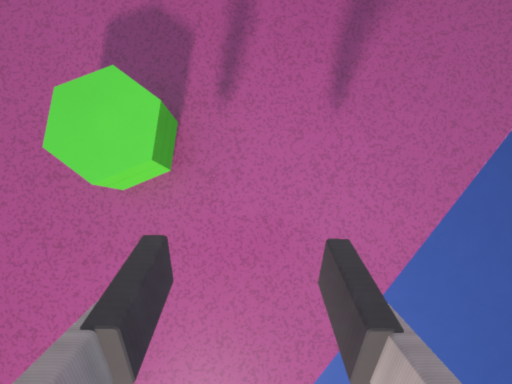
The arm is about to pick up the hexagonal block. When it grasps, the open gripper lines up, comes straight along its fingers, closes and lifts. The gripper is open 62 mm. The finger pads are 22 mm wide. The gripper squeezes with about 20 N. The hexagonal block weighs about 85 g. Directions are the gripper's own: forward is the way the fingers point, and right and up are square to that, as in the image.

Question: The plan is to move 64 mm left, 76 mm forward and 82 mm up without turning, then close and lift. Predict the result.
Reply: A finger catches its edge, and pushes it aside.
